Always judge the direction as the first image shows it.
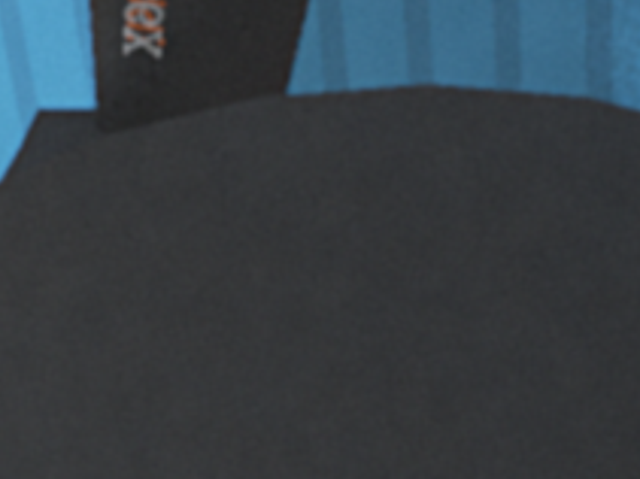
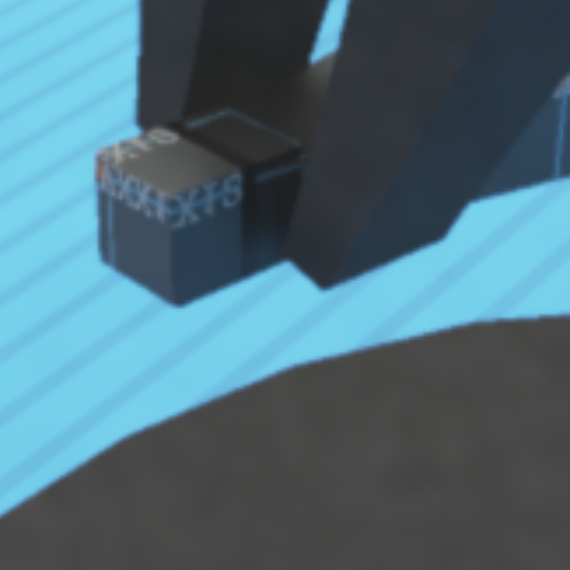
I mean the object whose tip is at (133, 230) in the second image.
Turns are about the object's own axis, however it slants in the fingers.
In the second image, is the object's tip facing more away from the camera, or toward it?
Toward

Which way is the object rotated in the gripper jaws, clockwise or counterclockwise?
Clockwise

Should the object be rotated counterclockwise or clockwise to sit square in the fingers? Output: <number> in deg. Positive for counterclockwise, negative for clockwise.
16
